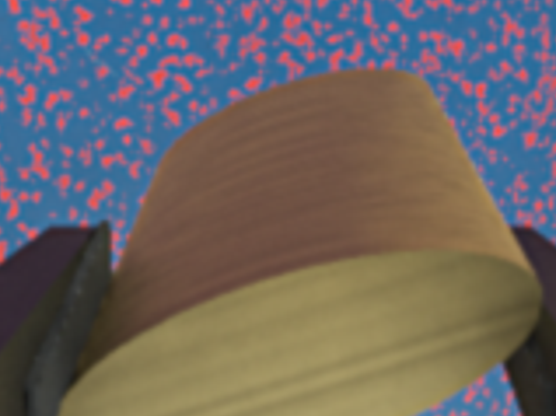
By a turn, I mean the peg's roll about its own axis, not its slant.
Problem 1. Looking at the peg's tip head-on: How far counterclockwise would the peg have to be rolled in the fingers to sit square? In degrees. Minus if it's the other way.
+19
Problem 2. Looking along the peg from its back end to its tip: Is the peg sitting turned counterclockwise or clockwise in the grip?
Counterclockwise
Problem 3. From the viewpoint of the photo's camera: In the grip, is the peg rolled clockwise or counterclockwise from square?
Counterclockwise
